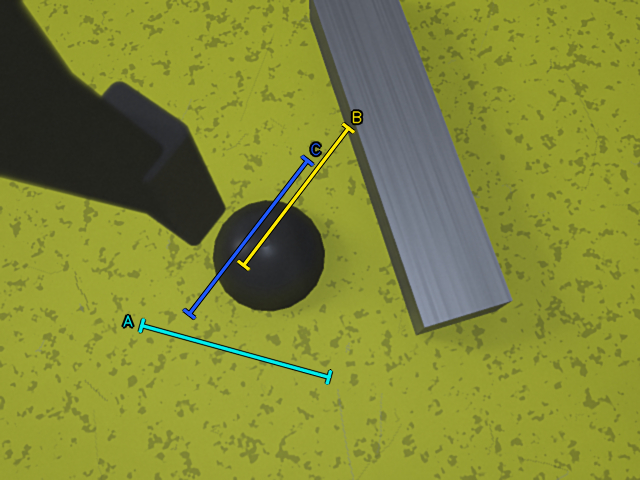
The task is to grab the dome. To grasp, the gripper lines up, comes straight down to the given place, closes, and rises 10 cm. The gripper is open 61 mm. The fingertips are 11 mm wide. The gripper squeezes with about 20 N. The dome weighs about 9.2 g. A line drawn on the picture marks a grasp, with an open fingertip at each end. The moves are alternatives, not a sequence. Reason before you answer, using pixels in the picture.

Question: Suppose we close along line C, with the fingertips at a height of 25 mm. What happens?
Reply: Open fingertips: [189, 313] and [307, 160]
Way in: clear.
Between the pads: nothing. They close 6 mm short of it.
Answer: The fingers miss it, and close on air.

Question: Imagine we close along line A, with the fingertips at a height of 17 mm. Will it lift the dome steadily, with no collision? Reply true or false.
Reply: Open fingertips: [141, 325] and [328, 377]
Way in: clear.
Between the pads: nothing. They close 20 mm to the side of it.
Answer: false
